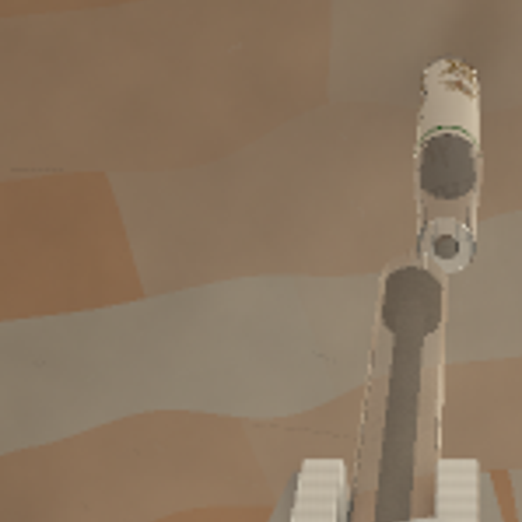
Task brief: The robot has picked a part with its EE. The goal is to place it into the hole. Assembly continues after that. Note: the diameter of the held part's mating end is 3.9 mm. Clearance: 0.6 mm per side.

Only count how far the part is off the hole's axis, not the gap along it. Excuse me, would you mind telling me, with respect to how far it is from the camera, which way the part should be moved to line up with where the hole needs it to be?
Nearer the camera

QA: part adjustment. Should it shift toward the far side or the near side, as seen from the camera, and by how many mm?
Near side, 1 mm

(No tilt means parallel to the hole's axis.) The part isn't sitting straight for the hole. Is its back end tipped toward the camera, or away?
Away

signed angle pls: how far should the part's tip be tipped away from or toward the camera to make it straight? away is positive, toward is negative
+2°

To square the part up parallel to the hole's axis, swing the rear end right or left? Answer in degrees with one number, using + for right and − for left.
1

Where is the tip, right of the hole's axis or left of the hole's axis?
Left

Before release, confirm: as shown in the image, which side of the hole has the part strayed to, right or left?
Left

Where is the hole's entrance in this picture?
(446, 247)

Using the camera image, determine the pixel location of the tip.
(416, 253)

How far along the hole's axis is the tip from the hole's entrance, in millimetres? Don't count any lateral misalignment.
0 mm

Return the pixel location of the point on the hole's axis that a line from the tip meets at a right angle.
(446, 247)

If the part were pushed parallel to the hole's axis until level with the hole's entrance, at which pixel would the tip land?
(416, 252)
